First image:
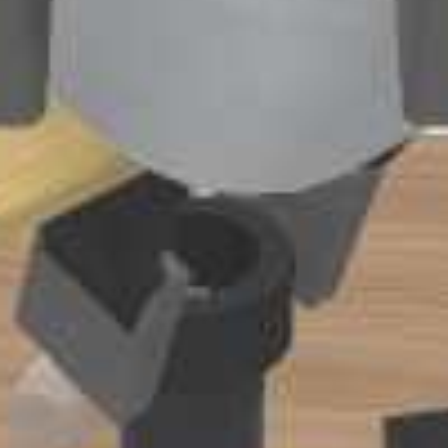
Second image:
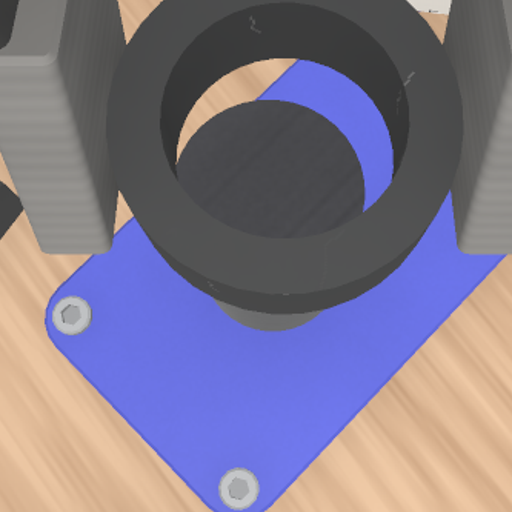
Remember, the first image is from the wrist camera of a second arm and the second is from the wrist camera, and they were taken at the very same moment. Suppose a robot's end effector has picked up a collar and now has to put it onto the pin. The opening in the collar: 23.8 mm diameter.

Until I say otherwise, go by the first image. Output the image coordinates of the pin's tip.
(190, 382)
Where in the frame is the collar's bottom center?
(183, 330)
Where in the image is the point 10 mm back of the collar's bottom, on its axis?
(182, 275)
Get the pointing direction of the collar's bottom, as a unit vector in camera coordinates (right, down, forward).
[0.01, 0.91, 0.42]
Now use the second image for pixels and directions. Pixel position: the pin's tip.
(268, 190)
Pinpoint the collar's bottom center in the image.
(284, 159)
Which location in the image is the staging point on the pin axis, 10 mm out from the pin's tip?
(266, 167)
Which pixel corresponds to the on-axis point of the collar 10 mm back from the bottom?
(284, 130)
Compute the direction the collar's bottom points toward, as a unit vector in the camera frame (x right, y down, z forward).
[0.00, 0.25, 0.97]
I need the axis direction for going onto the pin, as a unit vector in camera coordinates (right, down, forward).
[0.00, 0.25, 0.97]
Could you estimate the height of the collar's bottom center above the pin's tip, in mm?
11
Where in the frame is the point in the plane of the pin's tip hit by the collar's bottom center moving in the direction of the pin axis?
(284, 185)
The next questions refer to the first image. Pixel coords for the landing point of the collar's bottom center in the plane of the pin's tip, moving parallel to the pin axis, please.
(184, 389)
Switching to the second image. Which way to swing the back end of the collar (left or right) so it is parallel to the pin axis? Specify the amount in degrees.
0 deg
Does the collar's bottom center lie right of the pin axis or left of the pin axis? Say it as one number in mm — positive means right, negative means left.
2
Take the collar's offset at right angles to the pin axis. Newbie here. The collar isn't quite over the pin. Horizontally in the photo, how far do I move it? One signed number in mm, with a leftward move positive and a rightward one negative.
+2 mm
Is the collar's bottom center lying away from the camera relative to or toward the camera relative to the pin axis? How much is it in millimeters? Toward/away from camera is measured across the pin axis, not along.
1 mm away
